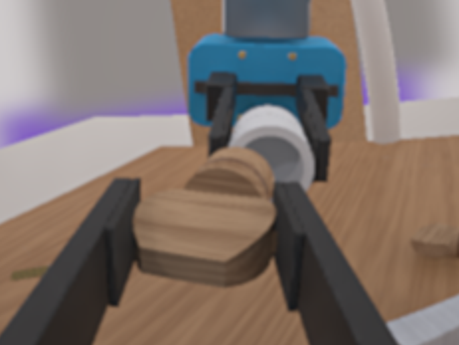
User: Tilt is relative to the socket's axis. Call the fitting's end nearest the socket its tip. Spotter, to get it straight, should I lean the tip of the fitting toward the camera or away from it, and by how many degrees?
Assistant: Away from the camera, 2°

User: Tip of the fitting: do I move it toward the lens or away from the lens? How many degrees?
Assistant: Away from the lens, 2°

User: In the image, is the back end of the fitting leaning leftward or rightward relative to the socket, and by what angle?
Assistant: Leftward, 9°

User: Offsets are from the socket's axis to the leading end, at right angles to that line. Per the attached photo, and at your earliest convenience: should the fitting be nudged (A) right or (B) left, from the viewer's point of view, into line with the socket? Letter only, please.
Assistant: A
